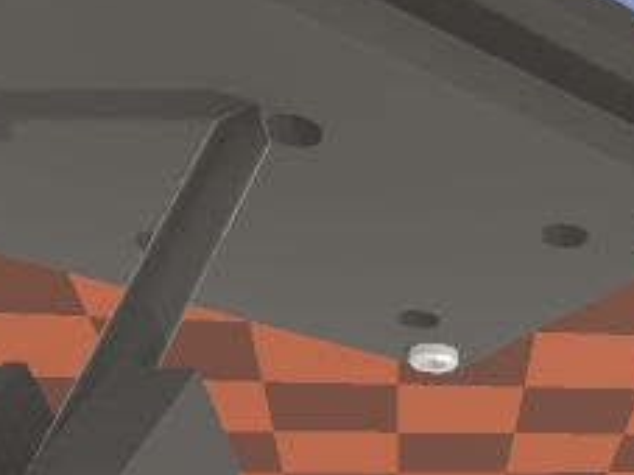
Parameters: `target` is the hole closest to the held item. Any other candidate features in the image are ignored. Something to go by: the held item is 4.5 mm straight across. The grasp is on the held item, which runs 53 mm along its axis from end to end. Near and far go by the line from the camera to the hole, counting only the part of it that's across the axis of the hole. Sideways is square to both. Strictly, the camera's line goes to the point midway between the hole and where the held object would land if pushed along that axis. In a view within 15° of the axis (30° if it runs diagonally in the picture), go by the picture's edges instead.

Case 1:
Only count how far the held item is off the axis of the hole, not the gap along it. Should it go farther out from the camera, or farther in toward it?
Farther out from the camera, 2.8 mm.
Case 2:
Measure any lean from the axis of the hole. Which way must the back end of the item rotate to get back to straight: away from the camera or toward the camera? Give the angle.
Toward the camera, 7°
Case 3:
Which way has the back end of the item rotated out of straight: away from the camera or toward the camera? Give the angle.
Away from the camera, 7°
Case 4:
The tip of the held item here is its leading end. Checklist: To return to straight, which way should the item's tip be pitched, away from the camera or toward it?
The tip should be pitched 7° away from the camera.
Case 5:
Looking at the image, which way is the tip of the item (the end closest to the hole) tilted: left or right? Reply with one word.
right
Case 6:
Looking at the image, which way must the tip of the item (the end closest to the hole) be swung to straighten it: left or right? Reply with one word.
left
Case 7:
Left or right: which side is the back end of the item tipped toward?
Left
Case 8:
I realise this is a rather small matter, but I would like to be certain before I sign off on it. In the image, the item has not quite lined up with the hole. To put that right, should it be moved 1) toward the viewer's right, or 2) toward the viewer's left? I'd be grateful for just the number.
1
